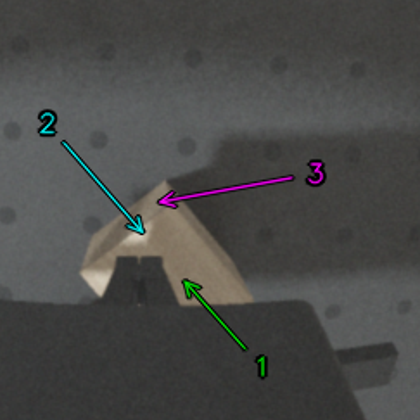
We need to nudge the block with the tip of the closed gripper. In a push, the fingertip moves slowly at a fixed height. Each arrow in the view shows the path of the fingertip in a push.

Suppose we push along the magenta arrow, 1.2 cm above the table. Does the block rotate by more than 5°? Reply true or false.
true
